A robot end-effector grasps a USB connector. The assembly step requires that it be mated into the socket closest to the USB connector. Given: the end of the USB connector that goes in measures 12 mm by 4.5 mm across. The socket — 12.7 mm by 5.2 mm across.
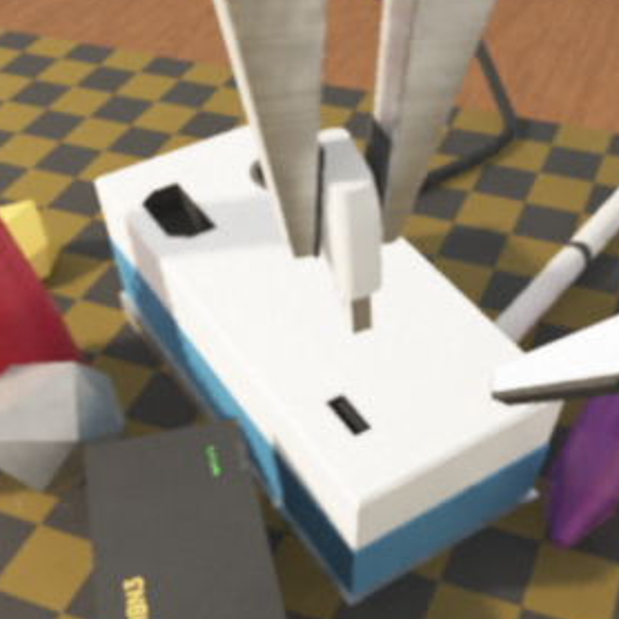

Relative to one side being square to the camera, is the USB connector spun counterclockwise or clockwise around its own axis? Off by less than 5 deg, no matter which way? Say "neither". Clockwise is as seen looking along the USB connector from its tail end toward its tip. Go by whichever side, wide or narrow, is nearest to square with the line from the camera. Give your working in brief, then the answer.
Across its tip, its midline runs from (342, 315) to (363, 308)
Square to the camera, that would run from (342, 313) to (364, 311)
So it's rolled about 16° counterclockwise
=> counterclockwise
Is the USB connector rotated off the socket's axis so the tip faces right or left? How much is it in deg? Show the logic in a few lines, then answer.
Tip at (353, 312)
30 mm back along its center line: (341, 177)
If it were straight, that would be at (358, 171)
The difference has a component of 16.1 px left
At about 6.03 px/mm, that's 16.1 / 6.03 = 2.7 mm
Its tail end leans asin(2.7 / 30) = 5° that way, so its tip points right
=> right, 5 deg
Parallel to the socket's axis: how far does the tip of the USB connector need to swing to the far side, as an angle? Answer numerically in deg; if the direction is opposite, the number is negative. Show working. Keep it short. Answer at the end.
Tip at (353, 312)
30 mm back along its center line: (341, 177)
If it were straight, that would be at (358, 171)
The difference has a component of 5.9 px to the near side
At about 3.7 px/mm, that's 5.9 / 3.7 = 1.6 mm
Its tail end leans asin(1.6 / 30) = 3° that way, so its tip points to the far side
=> -3
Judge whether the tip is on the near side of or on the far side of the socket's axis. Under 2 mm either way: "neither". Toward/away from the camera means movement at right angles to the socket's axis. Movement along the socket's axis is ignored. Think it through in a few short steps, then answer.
Tip at (353, 312), socket at (348, 415)
Gap along the axis ≈ 29.5 mm
Pushed straight in, it lands at (350, 410)
Its miss has a component of 4.7 px to the far side
Scale that way ≈ 3.3 px/mm
Offset = 4.7 / 3.3 = 1.4 mm
=> neither
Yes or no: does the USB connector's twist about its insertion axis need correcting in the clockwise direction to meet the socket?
No
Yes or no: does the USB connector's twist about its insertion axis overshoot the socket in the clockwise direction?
Yes
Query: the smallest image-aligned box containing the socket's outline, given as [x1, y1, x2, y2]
[324, 393, 373, 438]
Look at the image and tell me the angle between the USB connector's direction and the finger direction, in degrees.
9 deg
